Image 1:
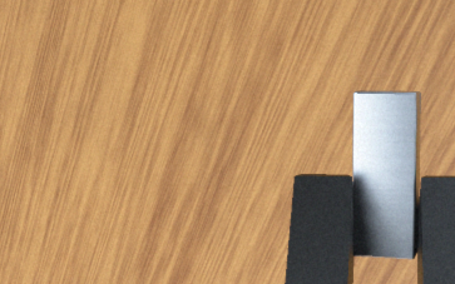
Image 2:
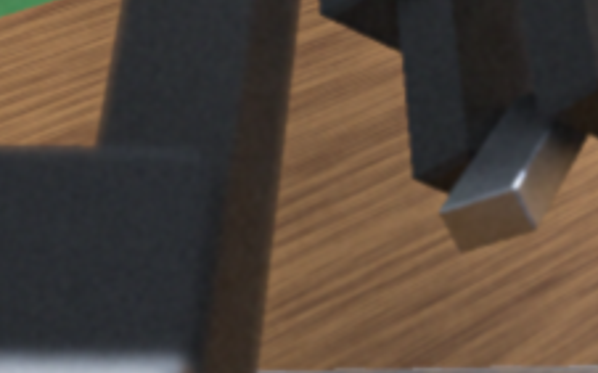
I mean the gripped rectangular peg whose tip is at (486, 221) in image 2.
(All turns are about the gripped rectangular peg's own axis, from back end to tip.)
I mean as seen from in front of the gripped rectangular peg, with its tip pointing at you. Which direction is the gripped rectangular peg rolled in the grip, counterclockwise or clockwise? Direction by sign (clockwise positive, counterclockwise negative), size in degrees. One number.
+9
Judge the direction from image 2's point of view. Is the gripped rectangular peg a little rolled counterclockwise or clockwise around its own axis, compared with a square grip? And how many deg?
Clockwise, 9°
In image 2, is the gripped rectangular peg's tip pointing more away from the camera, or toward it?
Toward
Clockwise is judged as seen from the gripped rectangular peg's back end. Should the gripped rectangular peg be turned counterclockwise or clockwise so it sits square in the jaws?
Clockwise
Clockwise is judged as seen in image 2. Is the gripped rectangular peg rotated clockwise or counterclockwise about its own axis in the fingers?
Clockwise
